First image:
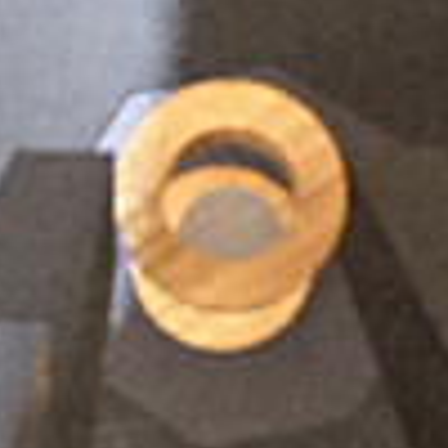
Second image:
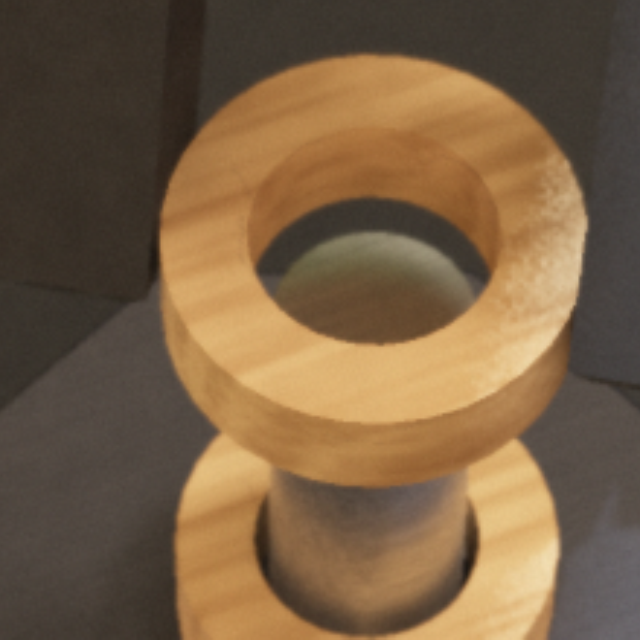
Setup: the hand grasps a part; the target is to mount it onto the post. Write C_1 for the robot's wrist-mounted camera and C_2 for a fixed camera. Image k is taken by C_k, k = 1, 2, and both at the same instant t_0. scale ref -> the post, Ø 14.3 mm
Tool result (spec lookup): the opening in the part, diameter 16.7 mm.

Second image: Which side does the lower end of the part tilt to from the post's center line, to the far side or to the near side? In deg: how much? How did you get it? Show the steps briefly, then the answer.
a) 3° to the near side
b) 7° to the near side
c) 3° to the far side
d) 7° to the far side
Lower end at (372, 302)
10 mm back along its center line: (374, 224)
If it were straight, that would be at (374, 219)
The difference has a component of 5.8 px to the near side
At about 12.76 px/mm, that's 5.8 / 12.76 = 0.5 mm
Its upper end leans asin(0.5 / 10) = 3° that way, so its lower end points to the far side
=> c
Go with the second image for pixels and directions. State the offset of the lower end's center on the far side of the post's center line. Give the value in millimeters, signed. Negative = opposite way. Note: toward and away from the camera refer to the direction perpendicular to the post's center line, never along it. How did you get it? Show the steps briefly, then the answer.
Lower end at (372, 302), post at (374, 319)
Gap along the axis ≈ 7.6 mm
Pushed straight on, it lands at (370, 363)
Its miss has a component of 44.0 px to the near side
Scale that way ≈ 12.41 px/mm
Offset = 44.0 / 12.41 = 3.5 mm
=> -3.5
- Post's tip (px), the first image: (229, 238)
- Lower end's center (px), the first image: (228, 205)
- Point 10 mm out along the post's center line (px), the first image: (232, 230)
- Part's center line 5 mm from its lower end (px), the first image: (229, 198)
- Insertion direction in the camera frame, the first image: [0.00, 0.21, 0.98]
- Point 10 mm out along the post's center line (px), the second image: (377, 238)
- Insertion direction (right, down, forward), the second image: [-0.04, 0.63, 0.77]
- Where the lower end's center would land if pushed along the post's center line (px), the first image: (226, 212)
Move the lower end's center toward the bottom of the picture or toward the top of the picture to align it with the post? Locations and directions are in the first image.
Down
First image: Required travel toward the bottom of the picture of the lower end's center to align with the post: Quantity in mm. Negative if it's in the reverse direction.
3.5
